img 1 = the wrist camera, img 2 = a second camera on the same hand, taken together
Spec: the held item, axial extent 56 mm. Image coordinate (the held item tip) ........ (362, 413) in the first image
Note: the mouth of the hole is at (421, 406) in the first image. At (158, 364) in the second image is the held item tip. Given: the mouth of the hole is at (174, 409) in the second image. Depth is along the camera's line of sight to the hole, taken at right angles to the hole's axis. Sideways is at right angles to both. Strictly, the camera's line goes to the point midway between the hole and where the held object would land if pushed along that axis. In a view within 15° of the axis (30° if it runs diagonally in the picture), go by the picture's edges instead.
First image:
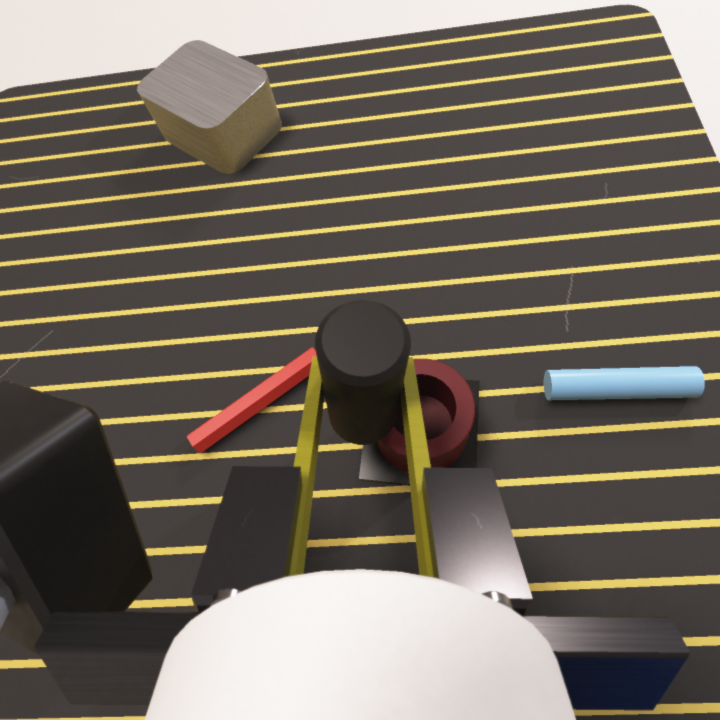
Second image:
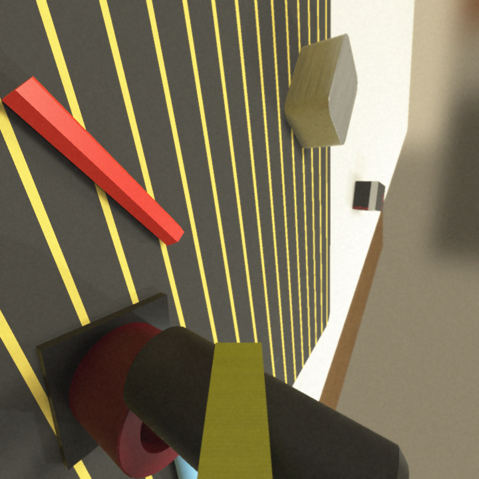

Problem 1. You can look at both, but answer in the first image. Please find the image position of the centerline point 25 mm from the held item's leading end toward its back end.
(362, 386)
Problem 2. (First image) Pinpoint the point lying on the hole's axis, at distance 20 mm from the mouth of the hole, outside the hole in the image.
(421, 385)
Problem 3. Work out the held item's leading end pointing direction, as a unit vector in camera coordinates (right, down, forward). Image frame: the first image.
[0.00, 0.41, 0.91]
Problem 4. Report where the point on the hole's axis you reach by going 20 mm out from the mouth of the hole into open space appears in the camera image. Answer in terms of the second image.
(226, 447)
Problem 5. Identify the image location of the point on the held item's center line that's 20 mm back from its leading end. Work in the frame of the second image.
(216, 405)
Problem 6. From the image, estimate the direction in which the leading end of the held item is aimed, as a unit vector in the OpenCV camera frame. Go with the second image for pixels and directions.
[-0.83, -0.21, 0.52]
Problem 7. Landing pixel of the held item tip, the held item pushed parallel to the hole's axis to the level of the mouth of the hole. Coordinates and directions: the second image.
(155, 362)
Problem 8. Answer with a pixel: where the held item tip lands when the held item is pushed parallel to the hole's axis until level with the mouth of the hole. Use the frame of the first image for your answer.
(362, 414)
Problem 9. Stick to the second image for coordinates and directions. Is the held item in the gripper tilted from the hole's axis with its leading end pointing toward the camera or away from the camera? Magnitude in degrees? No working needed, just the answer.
toward, 6°
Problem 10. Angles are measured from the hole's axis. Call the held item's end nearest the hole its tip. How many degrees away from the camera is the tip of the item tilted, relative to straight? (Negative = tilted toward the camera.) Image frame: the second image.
-6°
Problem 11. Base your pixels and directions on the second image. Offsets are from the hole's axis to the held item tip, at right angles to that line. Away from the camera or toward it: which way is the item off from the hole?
toward
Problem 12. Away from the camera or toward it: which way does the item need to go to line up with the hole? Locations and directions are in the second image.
away
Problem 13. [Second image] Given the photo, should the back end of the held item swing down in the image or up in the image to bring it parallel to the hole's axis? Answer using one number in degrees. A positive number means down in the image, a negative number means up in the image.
-2
